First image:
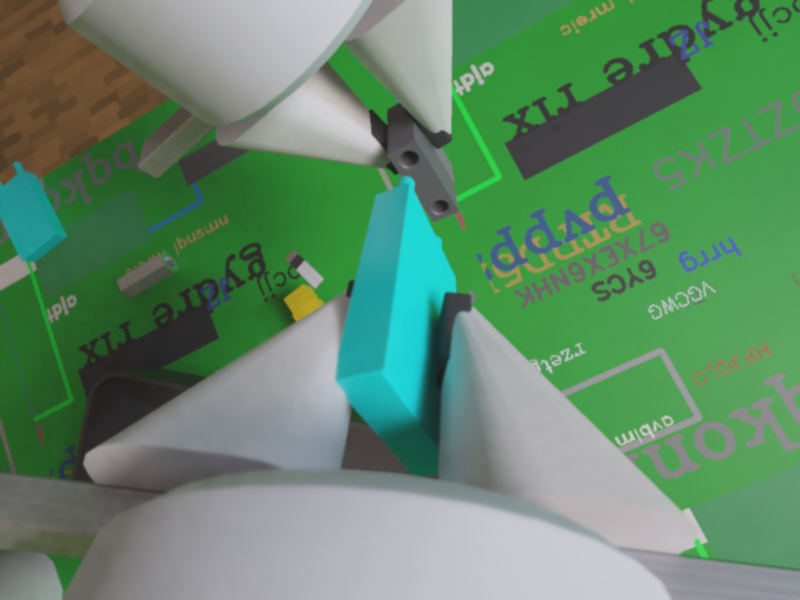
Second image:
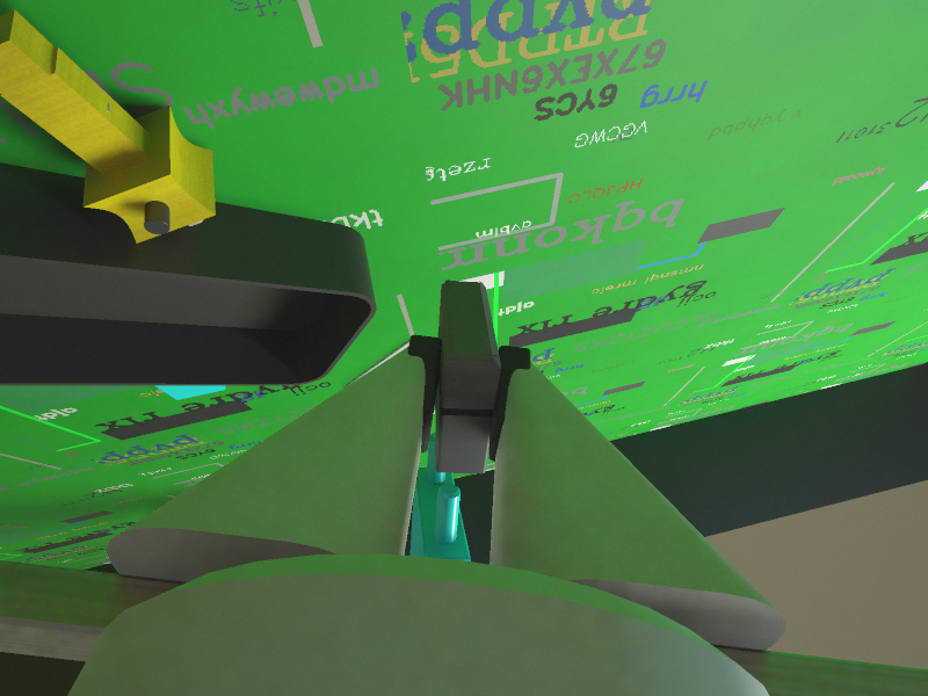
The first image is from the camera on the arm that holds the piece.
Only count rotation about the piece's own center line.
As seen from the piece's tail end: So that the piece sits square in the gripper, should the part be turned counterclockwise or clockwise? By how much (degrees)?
Clockwise, 30°
